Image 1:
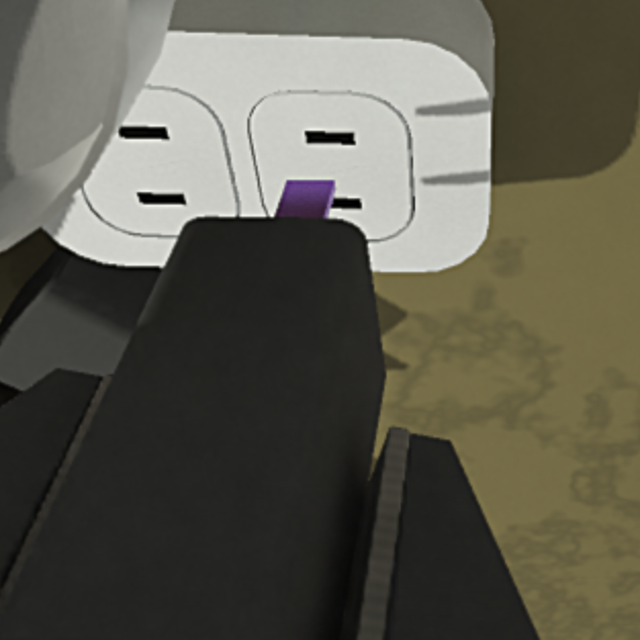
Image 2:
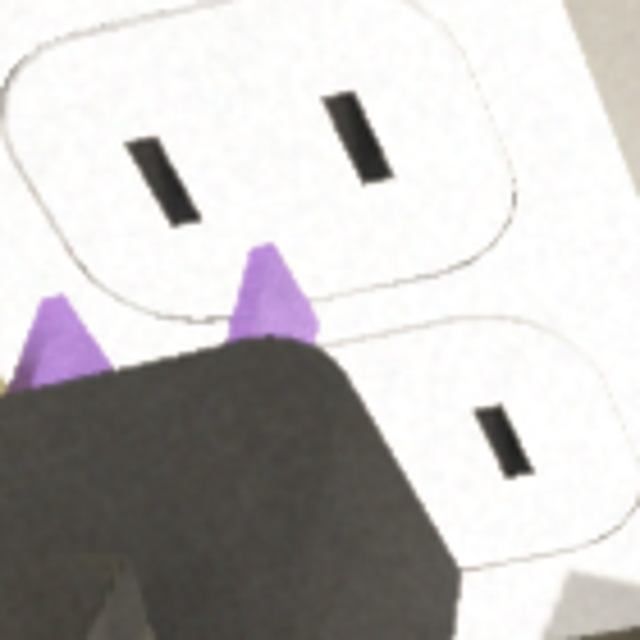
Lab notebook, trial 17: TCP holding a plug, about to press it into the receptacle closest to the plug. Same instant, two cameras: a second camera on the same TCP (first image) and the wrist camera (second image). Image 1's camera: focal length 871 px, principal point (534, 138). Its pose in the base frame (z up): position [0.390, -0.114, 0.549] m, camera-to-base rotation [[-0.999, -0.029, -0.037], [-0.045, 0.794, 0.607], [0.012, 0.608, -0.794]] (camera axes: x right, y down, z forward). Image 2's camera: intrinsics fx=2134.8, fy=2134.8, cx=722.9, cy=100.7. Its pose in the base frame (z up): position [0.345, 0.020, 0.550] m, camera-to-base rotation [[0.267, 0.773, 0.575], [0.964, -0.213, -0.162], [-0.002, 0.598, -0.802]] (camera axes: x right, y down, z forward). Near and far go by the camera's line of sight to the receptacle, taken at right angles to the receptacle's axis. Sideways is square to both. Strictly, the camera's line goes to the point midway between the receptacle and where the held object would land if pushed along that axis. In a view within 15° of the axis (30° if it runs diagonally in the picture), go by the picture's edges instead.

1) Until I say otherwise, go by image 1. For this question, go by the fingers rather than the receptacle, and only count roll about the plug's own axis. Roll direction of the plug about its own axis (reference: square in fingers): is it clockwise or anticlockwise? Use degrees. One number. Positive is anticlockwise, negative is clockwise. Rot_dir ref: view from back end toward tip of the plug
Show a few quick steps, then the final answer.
Across its tip, its midline runs from (295, 217) to (341, 218)
Square in the fingers, that would run from (295, 212) to (341, 223)
So it's rolled about 17° anticlockwise
Answer: 17
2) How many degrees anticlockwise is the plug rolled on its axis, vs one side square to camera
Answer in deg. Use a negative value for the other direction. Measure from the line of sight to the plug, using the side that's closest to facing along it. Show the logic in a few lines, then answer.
Across its tip, its midline runs from (295, 217) to (341, 218)
Square to the camera, that would run from (295, 211) to (341, 223)
So it's rolled about 19° anticlockwise
Answer: 19
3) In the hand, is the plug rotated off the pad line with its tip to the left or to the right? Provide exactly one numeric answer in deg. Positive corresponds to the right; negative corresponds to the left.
0
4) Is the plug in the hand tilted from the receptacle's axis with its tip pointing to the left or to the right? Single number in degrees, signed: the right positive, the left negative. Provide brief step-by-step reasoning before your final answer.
Tip at (318, 217)
50 mm back along its center line: (209, 590)
If it were straight, that would be at (217, 590)
The difference has a component of 7.6 px to the left
At about 11.3 px/mm, that's 7.6 / 11.3 = 0.7 mm
Its back end leans asin(0.7 / 50) = 1° that way, so its tip points to the right
Answer: 1
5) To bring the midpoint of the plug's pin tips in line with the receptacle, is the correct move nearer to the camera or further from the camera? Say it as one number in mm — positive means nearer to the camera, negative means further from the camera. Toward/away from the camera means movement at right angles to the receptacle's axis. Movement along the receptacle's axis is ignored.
-2.2
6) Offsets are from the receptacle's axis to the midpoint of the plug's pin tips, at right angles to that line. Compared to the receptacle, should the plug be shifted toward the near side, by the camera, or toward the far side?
Toward the far side, 2.2 mm.
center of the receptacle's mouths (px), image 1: (334, 171)
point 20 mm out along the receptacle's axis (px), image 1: (308, 268)
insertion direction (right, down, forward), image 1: [-0.01, -0.61, 0.79]
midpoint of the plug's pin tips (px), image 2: (182, 305)
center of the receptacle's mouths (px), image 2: (260, 160)
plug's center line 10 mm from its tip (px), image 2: (144, 435)
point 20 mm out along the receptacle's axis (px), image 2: (194, 393)
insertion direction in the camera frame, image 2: [0.00, -0.60, 0.80]
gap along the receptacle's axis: 12.6 mm
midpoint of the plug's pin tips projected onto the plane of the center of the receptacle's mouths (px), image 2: (225, 165)
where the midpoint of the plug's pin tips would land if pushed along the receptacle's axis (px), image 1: (334, 160)
